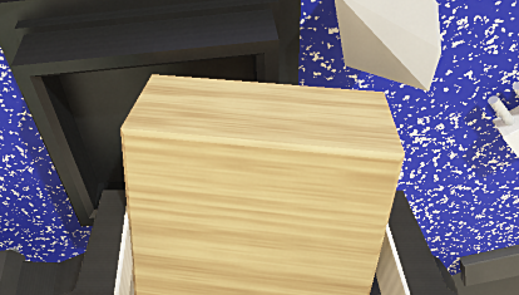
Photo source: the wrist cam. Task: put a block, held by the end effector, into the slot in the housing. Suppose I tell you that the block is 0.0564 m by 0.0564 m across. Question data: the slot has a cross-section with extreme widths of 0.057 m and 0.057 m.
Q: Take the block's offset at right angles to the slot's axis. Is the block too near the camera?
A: Yes
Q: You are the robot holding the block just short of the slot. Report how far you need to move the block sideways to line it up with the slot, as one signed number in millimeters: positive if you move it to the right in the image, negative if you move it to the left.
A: -26.3 mm
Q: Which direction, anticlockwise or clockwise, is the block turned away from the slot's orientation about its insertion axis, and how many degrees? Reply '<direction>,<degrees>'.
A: clockwise,6
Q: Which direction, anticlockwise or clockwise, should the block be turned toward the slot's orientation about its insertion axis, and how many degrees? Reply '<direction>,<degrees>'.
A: anticlockwise,6
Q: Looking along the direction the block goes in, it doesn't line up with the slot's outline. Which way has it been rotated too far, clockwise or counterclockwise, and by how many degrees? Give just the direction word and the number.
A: clockwise 6
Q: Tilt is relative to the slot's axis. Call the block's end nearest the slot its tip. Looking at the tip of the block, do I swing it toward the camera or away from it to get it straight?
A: Toward
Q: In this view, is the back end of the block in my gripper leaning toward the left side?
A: Yes
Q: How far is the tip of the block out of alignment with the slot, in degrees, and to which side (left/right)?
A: 10 degrees, right
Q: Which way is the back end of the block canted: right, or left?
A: It's canted left.
